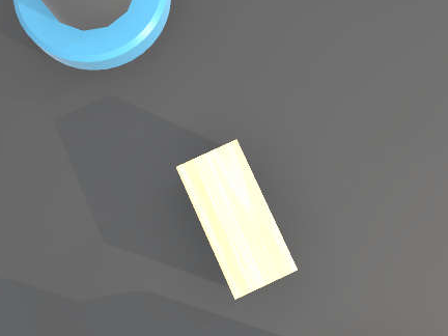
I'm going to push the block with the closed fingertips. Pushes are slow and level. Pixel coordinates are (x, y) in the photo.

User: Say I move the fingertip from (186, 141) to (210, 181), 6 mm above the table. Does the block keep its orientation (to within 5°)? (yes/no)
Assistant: yes

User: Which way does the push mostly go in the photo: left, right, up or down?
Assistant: down
